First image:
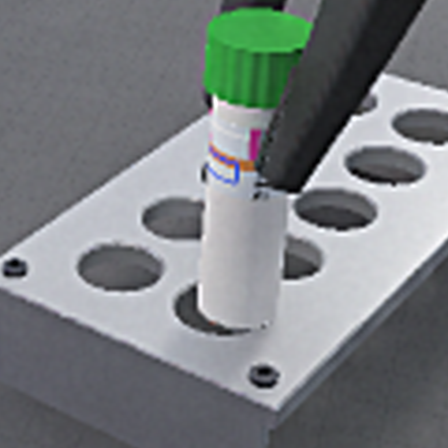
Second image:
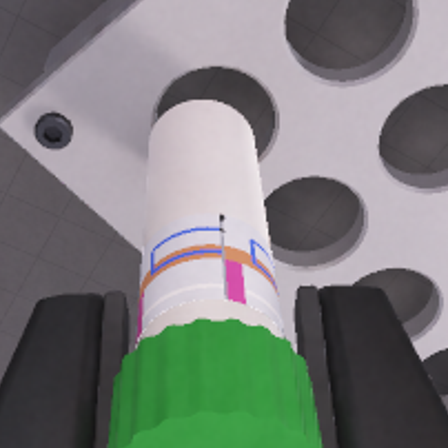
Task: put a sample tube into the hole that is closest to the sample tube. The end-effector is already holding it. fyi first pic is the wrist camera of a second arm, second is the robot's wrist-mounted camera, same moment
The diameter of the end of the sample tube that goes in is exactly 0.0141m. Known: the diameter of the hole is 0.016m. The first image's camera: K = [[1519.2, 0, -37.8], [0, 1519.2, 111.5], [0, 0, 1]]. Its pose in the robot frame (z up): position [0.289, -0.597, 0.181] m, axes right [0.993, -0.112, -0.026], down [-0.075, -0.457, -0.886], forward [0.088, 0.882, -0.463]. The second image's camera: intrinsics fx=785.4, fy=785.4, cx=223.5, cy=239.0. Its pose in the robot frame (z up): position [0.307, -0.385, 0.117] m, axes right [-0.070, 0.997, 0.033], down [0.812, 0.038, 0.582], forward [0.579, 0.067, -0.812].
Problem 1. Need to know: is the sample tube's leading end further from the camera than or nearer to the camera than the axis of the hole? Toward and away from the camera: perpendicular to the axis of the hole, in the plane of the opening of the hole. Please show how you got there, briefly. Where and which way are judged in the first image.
The first image: leading end at (237, 309), hole at (219, 307)
The second image: leading end at (201, 143), hole at (215, 124)
Let g be the gap along the axis, d the offset away from the first image's camera, and s the offset to the right in the first image
s ≈ 3.1 mm
In the first image it looks -0.2 mm out along the axis: 0.82 g + 0.57 d = -0.2
In the second image it looks -2.0 mm across the axis (right is positive): 0.92 d - 0.4 s = -2.0
Solving: g = 0.3 mm, d = -0.8 mm
=> Nearer
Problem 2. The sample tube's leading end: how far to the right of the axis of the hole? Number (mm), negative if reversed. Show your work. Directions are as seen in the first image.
Leading end at (237, 309), hole at (219, 307)
Gap along the axis ≈ 0.3 mm
Pushed straight in, it lands at (237, 311)
Its miss has a component of 17.9 px to the right
Scale that way ≈ 5.74 px/mm
Offset = 17.9 / 5.74 = 3.1 mm
=> 3.1
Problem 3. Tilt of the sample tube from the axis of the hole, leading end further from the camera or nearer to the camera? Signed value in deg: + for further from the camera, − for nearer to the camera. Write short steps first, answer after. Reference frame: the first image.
Leading end at (237, 309)
50 mm back along its center line: (260, 51)
If it were straight, that would be at (255, 54)
The difference has a component of 2.5 px further from the camera
At about 2.63 px/mm, that's 2.5 / 2.63 = 1.0 mm
Its tail end leans asin(1.0 / 50) = 1° that way, so its leading end points nearer to the camera
=> -1
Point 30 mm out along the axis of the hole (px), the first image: (228, 159)
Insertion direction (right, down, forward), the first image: [0.03, 0.89, 0.46]
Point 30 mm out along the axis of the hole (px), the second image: (222, 261)
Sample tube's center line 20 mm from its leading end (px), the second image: (205, 231)
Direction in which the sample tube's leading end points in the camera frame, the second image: [-0.04, -0.60, 0.80]
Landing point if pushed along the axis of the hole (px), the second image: (201, 142)
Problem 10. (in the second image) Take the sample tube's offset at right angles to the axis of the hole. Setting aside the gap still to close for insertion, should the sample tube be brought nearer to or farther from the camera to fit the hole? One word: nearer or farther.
nearer
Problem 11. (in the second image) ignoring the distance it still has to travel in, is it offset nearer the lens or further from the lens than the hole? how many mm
further from the lens, 2.6 mm
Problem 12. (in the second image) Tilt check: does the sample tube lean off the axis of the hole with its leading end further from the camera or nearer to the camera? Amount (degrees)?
1° nearer
